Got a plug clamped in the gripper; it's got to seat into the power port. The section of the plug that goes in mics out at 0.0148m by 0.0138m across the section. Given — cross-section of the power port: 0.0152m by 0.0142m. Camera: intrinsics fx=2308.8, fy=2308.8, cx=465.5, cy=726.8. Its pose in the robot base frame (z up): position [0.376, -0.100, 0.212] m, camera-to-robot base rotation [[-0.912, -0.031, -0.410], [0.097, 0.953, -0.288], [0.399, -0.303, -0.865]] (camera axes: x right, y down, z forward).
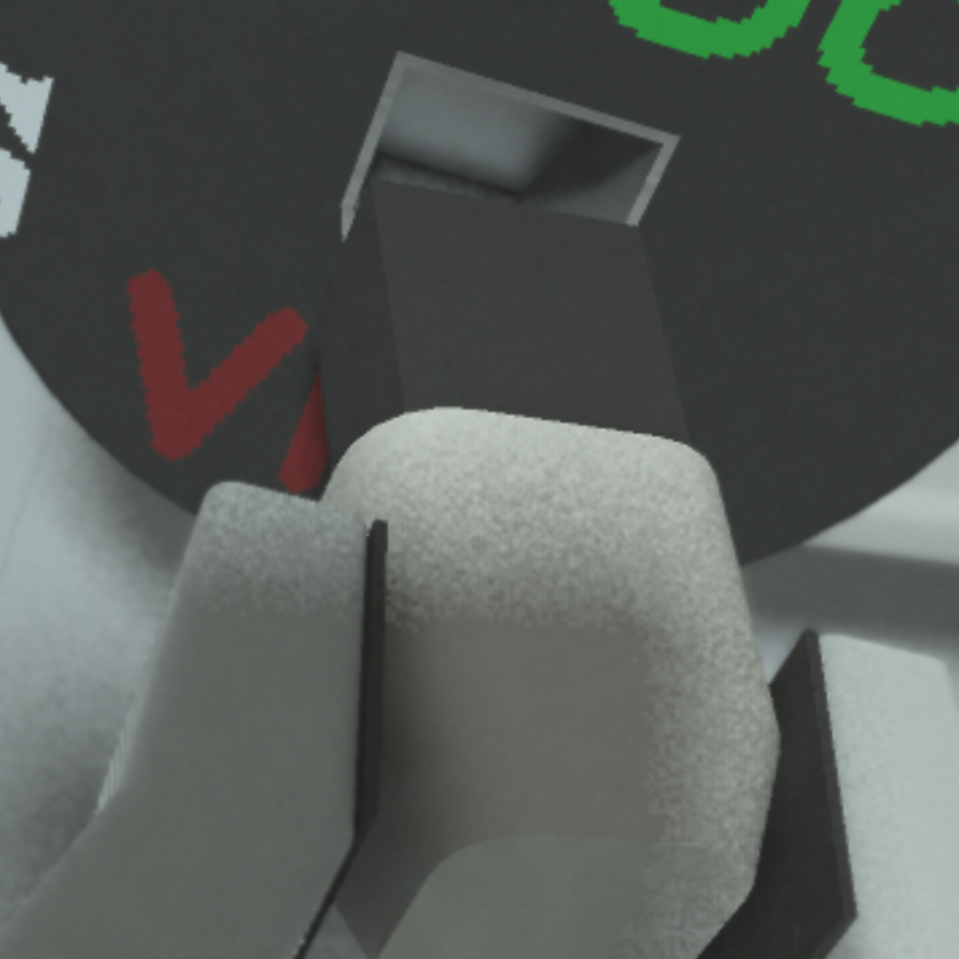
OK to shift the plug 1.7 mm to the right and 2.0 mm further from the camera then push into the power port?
No. Tilt the plug's tail end 7° to the left and 8° nearer to the camera, pivoting on its leading end. Then make that move, and guide it straight in.

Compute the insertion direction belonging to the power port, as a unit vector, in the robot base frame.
[-0.25, -0.90, -0.35]

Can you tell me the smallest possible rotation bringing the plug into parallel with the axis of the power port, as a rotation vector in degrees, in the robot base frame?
[4, 2, -9]

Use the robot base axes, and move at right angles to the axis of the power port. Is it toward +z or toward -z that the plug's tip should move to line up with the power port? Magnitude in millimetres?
1.0 mm -z

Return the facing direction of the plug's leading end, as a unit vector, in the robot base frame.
[-0.09, -0.95, -0.29]
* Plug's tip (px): [455, 307]
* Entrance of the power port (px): [487, 220]
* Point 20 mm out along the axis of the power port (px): [490, 469]
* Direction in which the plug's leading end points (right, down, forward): [-0.13, -0.82, 0.56]
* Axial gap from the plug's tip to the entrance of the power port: 10.0 mm
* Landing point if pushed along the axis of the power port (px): [455, 189]
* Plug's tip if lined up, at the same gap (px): [488, 338]
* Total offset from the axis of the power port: 2.6 mm
